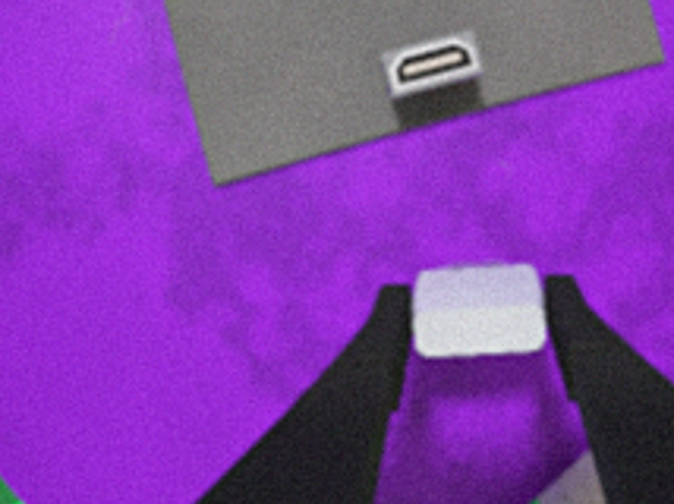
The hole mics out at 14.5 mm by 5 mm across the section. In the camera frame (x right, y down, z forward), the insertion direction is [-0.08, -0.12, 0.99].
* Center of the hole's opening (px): [432, 62]
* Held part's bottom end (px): [476, 272]
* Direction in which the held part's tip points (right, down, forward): [0.04, -0.22, 0.97]
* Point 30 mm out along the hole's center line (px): [448, 42]
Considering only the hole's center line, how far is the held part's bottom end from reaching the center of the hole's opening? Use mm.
Unclear from nearly end-on: roughly 5 to 20 mm. A side view would help.
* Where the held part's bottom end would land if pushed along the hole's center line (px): [470, 264]
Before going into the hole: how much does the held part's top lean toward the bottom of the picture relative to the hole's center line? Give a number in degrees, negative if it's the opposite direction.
+6
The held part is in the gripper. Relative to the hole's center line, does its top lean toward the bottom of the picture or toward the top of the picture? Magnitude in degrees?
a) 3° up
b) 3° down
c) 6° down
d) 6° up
c
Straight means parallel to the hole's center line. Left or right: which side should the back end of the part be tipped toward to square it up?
Right
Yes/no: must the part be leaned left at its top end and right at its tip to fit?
no
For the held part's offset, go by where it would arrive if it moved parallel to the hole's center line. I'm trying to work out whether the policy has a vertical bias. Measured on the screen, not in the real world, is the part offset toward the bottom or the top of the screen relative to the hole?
Bottom
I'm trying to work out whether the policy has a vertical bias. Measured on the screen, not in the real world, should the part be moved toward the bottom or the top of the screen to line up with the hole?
Top
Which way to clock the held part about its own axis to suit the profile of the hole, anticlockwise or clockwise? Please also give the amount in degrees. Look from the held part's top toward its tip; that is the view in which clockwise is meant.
11° anticlockwise
